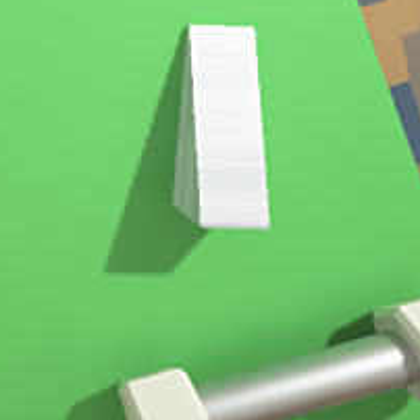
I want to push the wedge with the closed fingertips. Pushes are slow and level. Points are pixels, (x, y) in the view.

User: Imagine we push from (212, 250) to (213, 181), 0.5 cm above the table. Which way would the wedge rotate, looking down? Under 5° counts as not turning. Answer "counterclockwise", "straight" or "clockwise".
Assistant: straight
